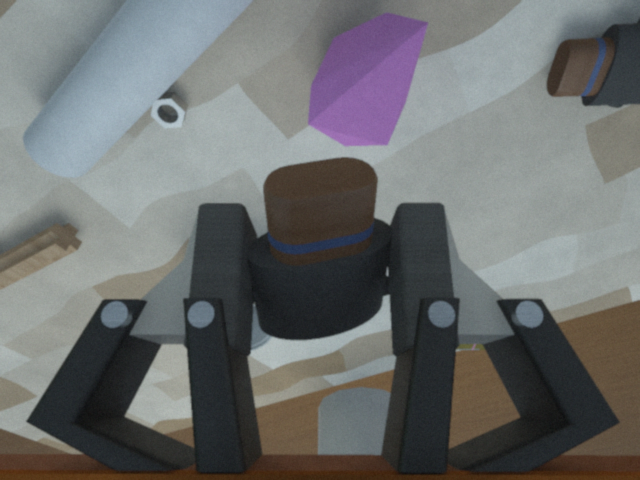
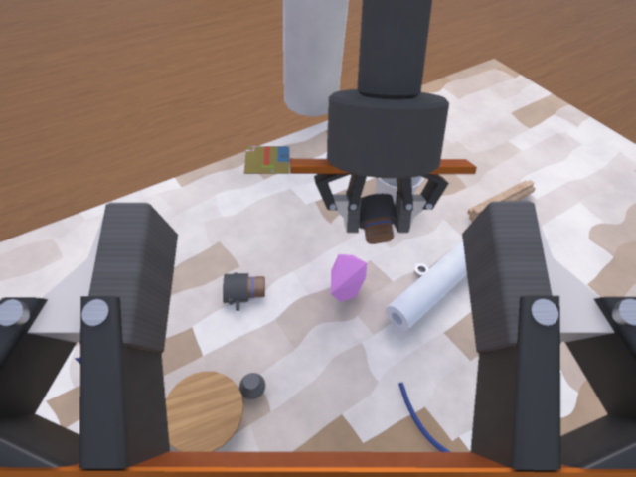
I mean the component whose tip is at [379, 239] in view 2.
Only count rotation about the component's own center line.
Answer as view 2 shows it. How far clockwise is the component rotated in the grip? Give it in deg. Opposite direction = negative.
-16

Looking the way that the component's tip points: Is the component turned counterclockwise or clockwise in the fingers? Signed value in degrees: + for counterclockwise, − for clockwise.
-16

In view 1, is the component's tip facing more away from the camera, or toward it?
Toward
